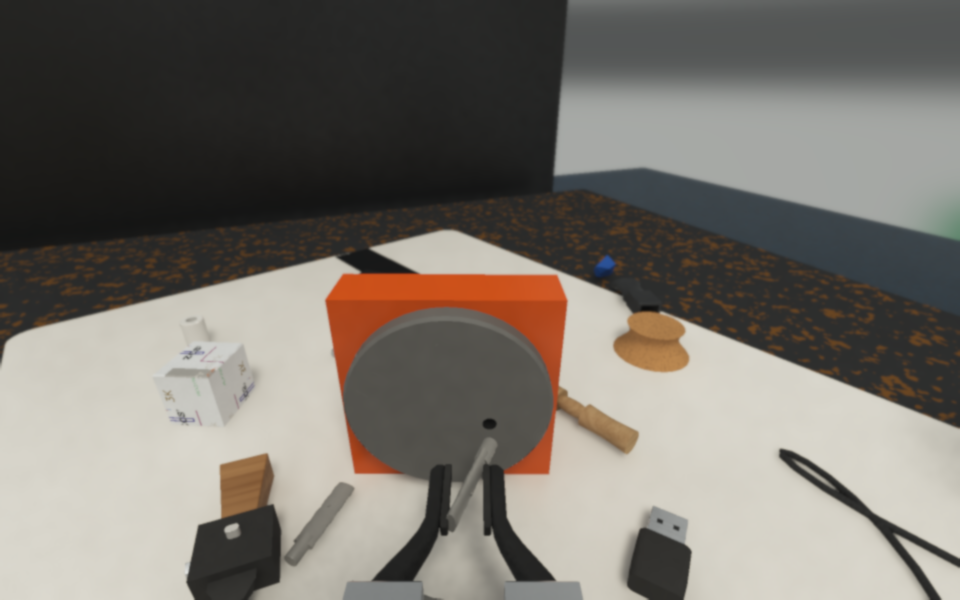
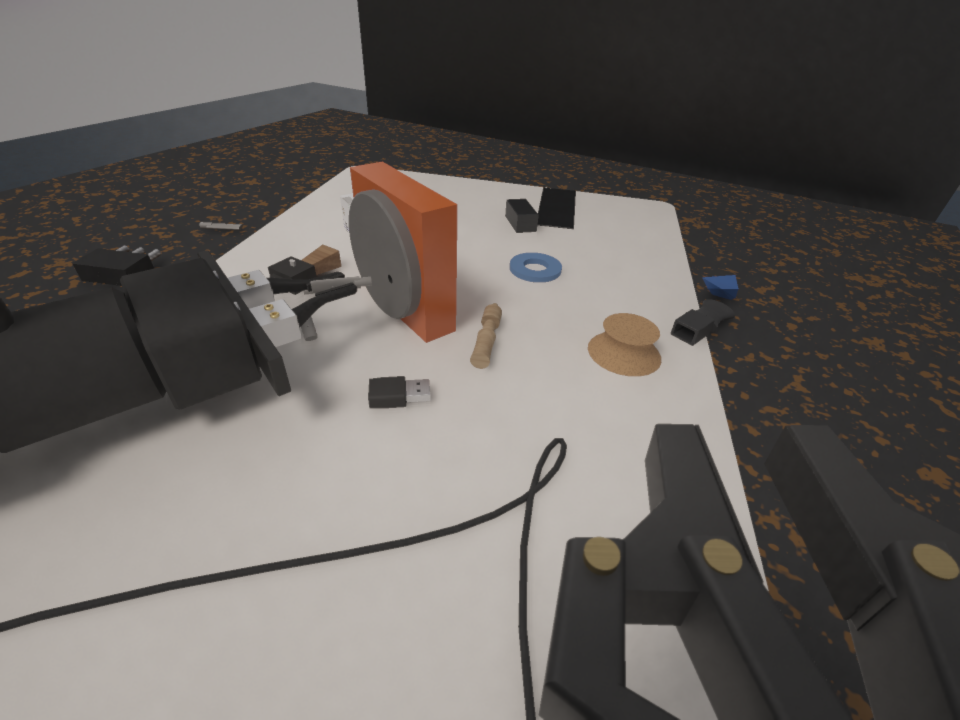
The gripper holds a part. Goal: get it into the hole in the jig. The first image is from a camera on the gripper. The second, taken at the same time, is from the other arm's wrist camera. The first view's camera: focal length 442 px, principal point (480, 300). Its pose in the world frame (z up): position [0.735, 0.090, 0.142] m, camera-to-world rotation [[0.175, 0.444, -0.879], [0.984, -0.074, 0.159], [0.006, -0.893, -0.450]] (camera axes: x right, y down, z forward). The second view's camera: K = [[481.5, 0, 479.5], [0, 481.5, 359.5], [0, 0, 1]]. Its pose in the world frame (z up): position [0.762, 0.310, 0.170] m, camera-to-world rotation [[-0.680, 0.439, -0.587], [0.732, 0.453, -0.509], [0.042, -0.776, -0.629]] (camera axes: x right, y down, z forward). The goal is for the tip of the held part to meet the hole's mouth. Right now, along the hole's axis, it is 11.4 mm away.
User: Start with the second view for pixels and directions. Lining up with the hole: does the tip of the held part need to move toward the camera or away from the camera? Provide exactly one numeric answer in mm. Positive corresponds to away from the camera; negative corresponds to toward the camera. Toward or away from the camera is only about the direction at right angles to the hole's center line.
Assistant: 1.2
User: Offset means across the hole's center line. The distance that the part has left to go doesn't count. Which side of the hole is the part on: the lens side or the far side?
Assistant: the lens side
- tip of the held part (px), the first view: (490, 443)
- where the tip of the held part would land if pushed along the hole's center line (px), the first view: (489, 419)
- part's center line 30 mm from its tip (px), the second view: (314, 287)
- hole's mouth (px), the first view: (489, 424)
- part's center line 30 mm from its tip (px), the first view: (452, 519)
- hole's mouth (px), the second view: (390, 278)
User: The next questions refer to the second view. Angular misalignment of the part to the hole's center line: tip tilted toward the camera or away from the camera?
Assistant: toward
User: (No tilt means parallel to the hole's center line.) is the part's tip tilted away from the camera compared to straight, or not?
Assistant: no
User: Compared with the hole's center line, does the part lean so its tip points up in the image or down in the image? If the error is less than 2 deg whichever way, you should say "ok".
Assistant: down
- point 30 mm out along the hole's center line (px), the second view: (340, 294)
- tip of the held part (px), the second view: (371, 280)
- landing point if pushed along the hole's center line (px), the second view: (389, 275)
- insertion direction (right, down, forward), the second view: [0.80, -0.36, 0.49]
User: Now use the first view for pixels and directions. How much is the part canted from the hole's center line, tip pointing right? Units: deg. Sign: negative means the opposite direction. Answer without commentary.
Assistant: 22
